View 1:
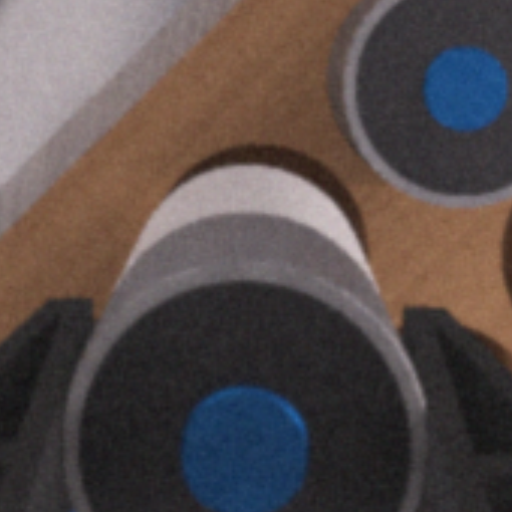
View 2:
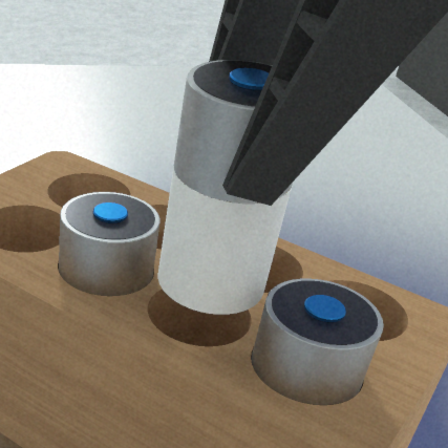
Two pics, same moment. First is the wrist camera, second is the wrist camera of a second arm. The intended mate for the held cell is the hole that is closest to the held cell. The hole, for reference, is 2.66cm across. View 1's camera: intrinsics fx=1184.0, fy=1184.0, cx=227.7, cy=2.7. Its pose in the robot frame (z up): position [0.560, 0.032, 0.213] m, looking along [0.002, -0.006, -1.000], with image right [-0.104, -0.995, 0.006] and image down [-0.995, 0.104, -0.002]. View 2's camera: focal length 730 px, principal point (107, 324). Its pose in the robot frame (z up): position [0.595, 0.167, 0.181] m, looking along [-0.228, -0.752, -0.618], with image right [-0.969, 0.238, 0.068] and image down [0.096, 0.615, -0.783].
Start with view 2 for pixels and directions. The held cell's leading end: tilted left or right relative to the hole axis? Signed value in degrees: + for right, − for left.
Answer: -0.6
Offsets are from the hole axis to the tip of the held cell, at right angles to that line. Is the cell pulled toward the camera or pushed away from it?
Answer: pulled
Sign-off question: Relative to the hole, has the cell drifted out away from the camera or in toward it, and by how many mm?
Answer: In toward the camera, 1.2 mm
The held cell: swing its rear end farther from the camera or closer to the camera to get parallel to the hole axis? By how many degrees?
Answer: 1.4° farther
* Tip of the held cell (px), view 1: (247, 280)
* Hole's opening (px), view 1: (259, 253)
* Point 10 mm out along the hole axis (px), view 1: (261, 271)
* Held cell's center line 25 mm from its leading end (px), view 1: (246, 344)
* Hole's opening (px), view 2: (199, 313)
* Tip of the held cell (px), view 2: (210, 282)
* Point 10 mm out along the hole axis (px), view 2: (205, 280)
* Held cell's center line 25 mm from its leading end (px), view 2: (228, 191)
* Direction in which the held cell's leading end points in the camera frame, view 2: [-0.07, 0.77, 0.64]
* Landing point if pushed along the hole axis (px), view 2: (203, 316)
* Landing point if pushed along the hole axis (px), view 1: (245, 260)
